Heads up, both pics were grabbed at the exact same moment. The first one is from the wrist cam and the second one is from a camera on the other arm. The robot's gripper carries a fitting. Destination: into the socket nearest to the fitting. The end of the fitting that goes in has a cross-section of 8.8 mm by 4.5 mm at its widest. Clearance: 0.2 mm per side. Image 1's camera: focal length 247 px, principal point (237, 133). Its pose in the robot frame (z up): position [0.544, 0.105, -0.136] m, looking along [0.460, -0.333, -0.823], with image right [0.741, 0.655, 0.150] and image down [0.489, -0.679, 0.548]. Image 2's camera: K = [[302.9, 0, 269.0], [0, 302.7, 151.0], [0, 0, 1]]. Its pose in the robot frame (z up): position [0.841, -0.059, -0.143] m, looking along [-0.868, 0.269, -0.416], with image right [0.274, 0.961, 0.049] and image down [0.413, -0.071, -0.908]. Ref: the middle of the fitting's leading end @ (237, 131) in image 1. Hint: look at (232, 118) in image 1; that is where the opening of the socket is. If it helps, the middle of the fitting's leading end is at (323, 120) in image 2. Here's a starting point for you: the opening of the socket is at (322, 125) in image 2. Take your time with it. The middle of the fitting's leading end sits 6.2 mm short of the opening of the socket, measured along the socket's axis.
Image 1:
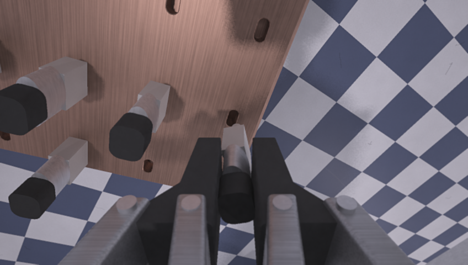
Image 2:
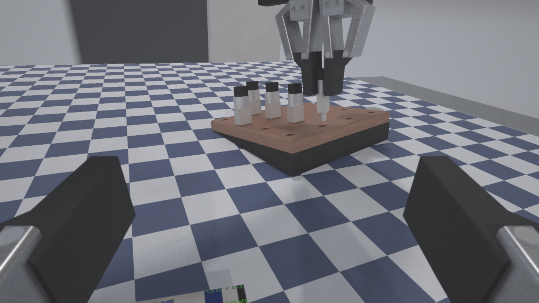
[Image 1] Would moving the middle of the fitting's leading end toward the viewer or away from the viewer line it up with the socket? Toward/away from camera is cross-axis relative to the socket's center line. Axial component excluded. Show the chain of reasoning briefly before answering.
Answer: Image 1: tip at (237, 131), socket at (232, 118)
Image 2: tip at (323, 120), socket at (322, 125)
Let g be the gap along the axis, d the offset away from image 1's camera, and s the offset to the right in image 1
s ≈ 2.7 mm
In image 1 it looks 5.8 mm out along the axis: 0.46 g + 0.89 d - 0.02 s = 5.8
In image 2 it looks 5.0 mm out along the axis: 0.97 g - 0.21 d - 0.09 s = 5.0
Solving: g = 6.1 mm, d = 3.4 mm
Final answer: Toward
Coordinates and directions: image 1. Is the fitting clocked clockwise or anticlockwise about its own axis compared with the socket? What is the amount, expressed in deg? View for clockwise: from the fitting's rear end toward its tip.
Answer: 29° anticlockwise
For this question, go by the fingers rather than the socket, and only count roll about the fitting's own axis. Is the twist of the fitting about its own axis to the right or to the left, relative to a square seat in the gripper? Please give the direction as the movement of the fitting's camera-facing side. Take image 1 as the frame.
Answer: Left
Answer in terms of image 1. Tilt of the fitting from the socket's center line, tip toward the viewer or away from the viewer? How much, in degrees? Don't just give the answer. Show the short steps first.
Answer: If it were straight, the fitting would be seen about 30° from end-on
It's seen about 30° from end-on
Its rear end leans 30 - 30 = 0°
Final answer: 0°
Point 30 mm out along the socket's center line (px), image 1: (231, 155)
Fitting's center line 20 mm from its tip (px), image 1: (237, 156)
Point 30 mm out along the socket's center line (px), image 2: (322, 94)
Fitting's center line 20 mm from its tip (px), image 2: (323, 98)
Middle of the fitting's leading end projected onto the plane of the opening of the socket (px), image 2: (323, 126)
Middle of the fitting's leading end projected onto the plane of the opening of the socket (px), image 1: (237, 125)
